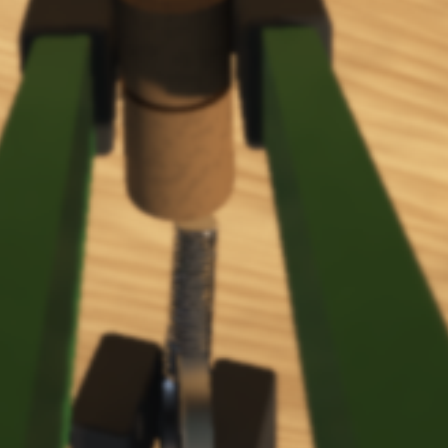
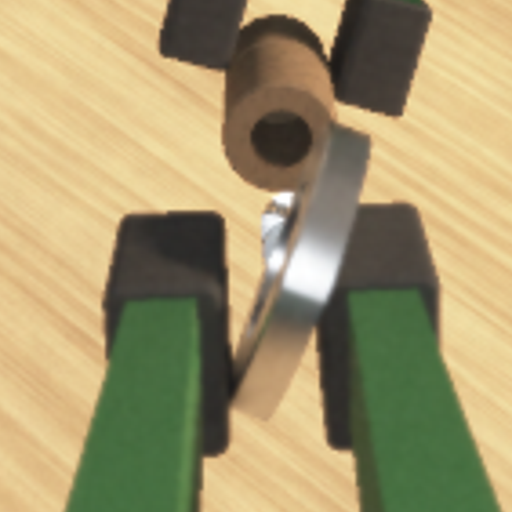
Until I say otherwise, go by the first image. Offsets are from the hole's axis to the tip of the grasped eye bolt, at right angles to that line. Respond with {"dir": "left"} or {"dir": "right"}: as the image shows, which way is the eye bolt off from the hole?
{"dir": "right"}

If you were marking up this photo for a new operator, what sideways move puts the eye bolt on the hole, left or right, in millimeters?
Left, 2 mm

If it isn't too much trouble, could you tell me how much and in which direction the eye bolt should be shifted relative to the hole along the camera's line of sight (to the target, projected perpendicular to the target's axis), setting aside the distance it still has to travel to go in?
5 mm toward the camera

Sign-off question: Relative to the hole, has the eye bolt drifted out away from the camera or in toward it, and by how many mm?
Out away from the camera, 5 mm

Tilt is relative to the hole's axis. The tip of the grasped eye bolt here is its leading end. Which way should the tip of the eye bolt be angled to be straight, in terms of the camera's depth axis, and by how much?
Toward the camera, 16°

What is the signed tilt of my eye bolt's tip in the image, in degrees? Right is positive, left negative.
5°

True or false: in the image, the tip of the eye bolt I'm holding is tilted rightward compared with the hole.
True
